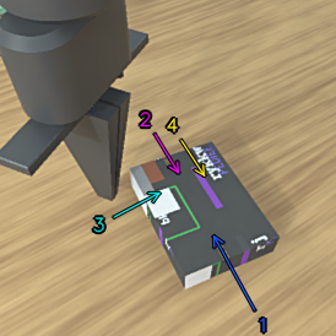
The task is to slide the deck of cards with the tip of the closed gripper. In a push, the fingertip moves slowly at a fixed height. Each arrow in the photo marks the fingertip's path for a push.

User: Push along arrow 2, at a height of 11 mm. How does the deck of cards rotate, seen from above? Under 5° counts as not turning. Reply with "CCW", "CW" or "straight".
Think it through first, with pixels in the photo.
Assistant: The push goes from (154, 133) to (178, 172).
In the photo, it goes mostly down.
The center of mass is at (199, 208).
The push's line passes through the center of mass.
Pushing down, through the center of mass, slides it with almost no turn.
Answer: straight
